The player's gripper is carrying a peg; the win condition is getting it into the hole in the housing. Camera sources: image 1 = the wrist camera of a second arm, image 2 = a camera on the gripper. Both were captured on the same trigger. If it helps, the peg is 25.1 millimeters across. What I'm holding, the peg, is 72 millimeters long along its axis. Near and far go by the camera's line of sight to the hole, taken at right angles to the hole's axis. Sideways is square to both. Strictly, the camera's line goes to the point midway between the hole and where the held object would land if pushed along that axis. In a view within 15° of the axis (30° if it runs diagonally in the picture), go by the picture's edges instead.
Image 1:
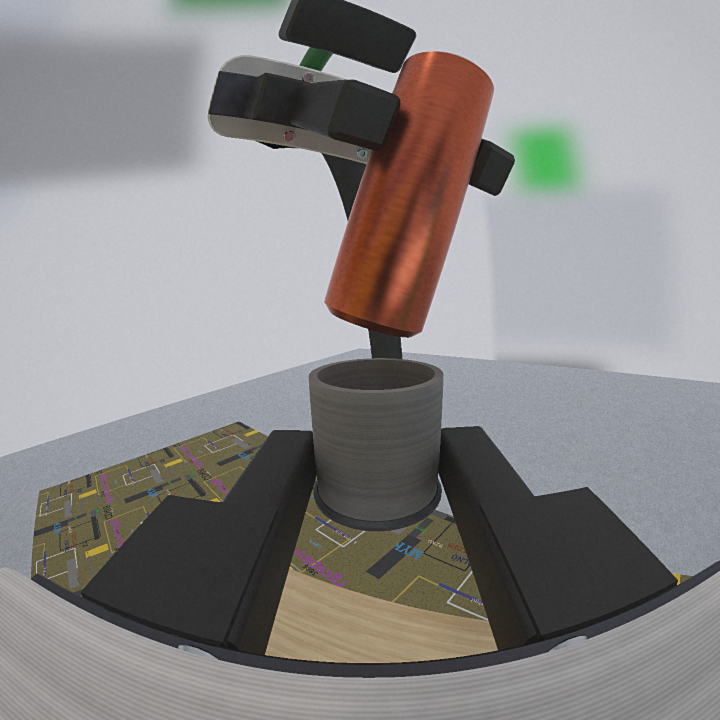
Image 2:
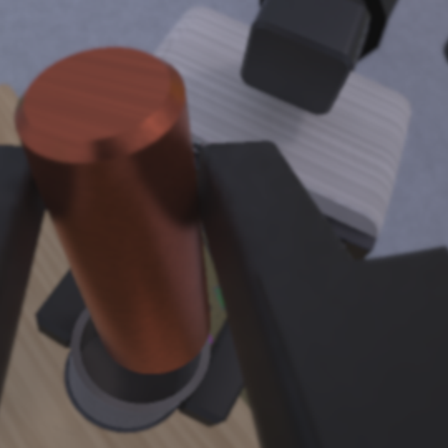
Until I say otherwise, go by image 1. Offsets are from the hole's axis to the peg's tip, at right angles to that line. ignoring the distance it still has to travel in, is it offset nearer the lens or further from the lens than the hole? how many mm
nearer the lens, 2 mm
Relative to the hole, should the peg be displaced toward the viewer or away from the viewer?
Away from the viewer
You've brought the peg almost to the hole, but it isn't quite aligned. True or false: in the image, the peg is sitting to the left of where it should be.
True
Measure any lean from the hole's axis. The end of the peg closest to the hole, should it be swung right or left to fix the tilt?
It should be swung right.
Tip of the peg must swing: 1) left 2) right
2
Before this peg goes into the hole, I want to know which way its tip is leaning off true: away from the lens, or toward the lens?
Away from the lens
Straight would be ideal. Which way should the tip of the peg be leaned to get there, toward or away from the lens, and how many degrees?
Toward the lens, 2°
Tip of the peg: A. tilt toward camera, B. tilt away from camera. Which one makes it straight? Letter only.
A
